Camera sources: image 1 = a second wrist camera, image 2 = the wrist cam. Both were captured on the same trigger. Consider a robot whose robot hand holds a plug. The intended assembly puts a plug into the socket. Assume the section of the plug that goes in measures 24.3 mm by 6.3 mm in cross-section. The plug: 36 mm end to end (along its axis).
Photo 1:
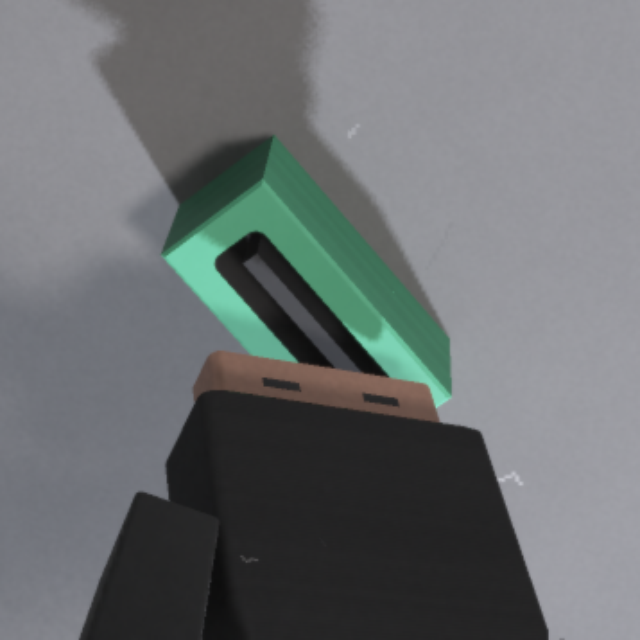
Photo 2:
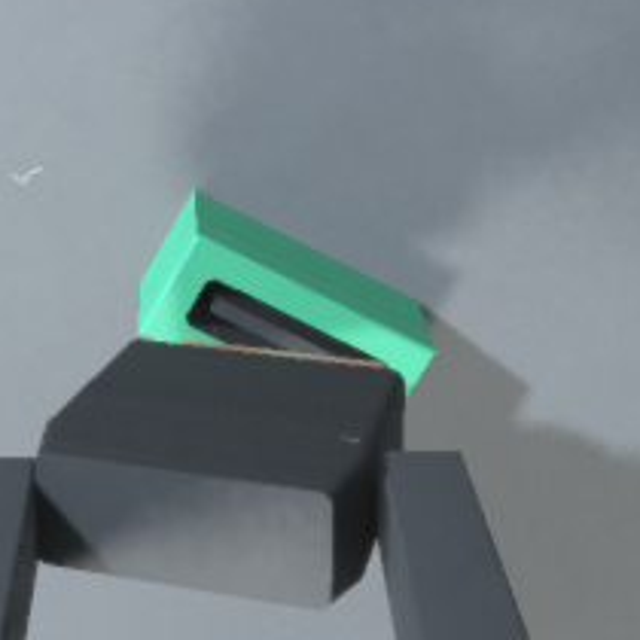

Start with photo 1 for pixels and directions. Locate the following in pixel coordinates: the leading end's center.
(313, 388)

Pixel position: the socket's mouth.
(307, 328)

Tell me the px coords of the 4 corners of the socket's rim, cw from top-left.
(208, 262), (257, 226), (404, 393), (355, 426)

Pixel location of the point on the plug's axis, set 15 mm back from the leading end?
(340, 509)

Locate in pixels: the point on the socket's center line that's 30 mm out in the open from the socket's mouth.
(282, 499)

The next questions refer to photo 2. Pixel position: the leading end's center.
(280, 378)

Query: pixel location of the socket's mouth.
(288, 344)

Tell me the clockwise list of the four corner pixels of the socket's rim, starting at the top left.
(209, 275), (394, 366), (366, 412), (181, 322)

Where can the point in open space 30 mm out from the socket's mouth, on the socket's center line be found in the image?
(316, 507)

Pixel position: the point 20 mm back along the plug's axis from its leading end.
(229, 453)

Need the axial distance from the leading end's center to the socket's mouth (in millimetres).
9.0

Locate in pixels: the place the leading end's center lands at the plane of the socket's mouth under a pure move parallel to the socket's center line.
(273, 336)

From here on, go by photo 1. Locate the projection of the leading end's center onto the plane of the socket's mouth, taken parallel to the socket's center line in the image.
(319, 342)

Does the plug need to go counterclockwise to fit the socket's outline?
No

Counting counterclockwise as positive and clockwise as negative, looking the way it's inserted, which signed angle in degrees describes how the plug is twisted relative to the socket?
29°

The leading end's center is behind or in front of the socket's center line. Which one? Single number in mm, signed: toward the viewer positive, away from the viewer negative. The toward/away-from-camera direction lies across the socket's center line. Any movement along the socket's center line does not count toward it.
-1.5

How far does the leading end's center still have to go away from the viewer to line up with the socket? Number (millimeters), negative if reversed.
-1.5

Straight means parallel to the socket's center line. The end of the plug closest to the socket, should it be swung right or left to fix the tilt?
It should be swung right.

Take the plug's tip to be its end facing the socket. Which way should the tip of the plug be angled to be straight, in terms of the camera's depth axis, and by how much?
Away from the camera, 15°

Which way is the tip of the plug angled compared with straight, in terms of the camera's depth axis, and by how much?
Toward the camera, 15°

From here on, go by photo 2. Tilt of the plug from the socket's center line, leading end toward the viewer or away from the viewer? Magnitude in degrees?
13° away
